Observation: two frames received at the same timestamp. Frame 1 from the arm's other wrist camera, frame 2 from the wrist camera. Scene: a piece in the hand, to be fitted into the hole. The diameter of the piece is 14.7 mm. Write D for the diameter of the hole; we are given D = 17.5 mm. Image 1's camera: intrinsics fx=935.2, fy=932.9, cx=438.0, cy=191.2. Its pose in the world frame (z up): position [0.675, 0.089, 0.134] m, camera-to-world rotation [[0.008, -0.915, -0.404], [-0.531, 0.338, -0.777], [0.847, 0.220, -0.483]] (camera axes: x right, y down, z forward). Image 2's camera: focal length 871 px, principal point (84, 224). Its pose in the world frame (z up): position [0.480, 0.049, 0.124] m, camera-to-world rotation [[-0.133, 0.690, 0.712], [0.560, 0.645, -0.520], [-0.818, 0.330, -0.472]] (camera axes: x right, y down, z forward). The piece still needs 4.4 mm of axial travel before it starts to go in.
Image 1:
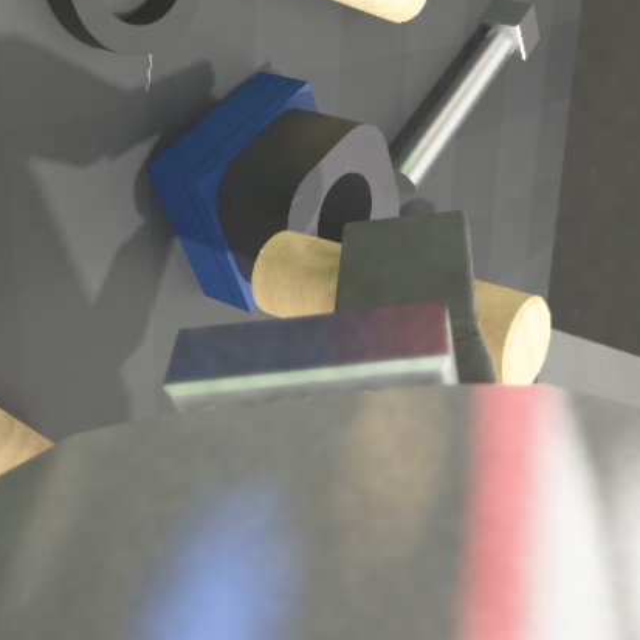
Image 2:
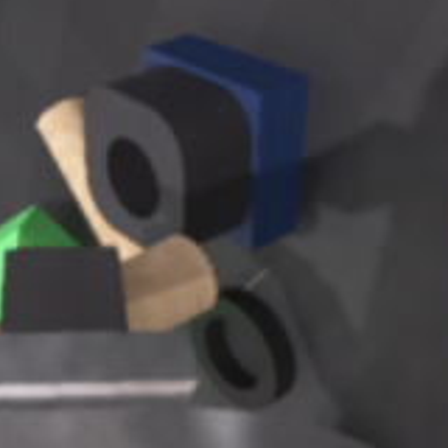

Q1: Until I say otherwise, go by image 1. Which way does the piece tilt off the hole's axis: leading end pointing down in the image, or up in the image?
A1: down
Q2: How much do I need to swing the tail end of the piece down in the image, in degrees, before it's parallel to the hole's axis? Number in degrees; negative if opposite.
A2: 2
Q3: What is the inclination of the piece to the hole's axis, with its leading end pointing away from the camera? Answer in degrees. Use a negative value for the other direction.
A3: 1
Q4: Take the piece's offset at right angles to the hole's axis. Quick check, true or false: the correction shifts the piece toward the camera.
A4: False
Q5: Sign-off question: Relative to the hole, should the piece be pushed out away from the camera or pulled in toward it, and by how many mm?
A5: Out away from the camera, 21.1 mm
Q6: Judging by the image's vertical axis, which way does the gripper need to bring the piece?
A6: Up
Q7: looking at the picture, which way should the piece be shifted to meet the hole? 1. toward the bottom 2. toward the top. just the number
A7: 2
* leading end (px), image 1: (277, 271)
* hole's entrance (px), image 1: (345, 215)
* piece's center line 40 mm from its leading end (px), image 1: (478, 330)
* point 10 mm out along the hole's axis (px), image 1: (387, 227)
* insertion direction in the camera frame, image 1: [-0.85, -0.22, 0.48]
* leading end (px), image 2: (192, 271)
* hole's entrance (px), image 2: (131, 178)
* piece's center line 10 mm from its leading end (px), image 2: (149, 292)
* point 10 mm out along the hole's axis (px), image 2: (91, 194)
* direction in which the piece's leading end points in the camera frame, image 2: [0.82, -0.36, 0.44]
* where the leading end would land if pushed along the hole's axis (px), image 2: (210, 263)
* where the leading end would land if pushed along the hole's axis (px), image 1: (258, 264)
